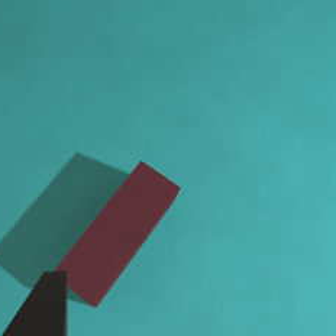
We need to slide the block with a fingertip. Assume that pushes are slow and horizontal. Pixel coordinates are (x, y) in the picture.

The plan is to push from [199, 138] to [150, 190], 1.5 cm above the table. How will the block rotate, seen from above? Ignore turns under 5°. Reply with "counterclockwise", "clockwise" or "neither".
neither
